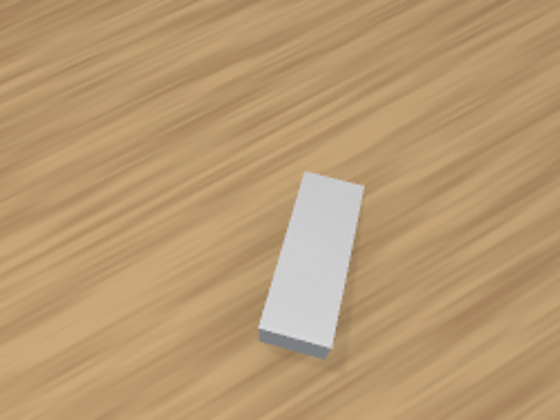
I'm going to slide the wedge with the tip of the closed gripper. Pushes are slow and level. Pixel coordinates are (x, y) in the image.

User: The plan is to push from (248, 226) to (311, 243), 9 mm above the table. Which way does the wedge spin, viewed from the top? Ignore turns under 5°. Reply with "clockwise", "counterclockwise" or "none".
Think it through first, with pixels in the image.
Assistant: In the image, it goes mostly right.
The center of mass is at (309, 278).
The push's line passes above the center of mass.
Pushing right, above the center of mass, turns it clockwise.
Answer: clockwise
